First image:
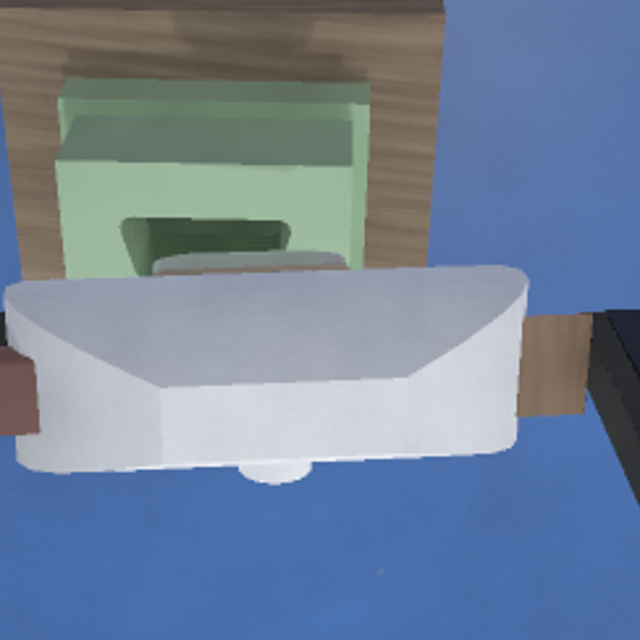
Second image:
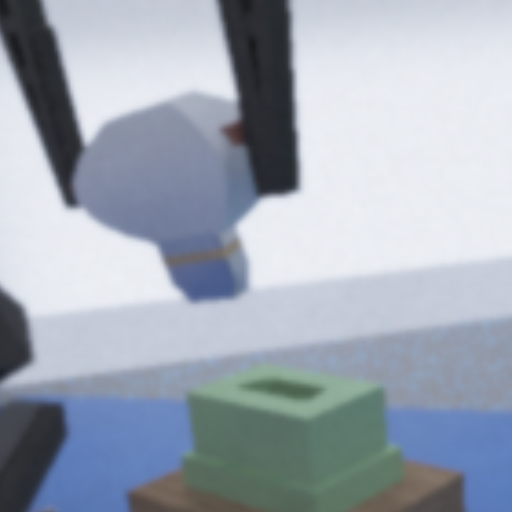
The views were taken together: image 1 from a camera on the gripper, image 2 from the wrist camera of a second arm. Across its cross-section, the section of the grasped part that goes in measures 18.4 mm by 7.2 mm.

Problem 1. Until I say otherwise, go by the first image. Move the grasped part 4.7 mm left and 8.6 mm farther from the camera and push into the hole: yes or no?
No. Swing the grasped part's rear end 7° left and 13° farther from the camera, pivoting on its tip. Then make that move, and slide it straight in.
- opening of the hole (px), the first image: [205, 251]
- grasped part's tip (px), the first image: [245, 277]
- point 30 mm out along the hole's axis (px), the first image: [177, 398]
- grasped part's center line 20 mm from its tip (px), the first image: [264, 348]
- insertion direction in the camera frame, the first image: [0.06, -0.55, 0.83]
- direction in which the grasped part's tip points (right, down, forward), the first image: [-0.09, -0.37, 0.92]
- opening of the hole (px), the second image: [283, 388]
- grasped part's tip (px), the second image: [221, 295]
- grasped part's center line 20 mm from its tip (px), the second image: [181, 192]
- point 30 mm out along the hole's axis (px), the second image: [267, 234]
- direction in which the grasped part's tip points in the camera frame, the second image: [0.32, 0.86, 0.39]
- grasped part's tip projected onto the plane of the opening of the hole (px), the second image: [233, 395]
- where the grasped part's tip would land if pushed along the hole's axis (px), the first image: [257, 192]
